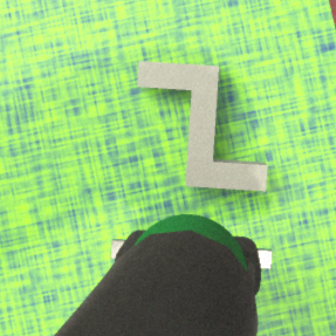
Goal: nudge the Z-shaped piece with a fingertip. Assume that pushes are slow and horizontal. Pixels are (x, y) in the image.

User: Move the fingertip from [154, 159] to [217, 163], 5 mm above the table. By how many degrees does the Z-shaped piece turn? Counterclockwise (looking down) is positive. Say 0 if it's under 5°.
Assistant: 29
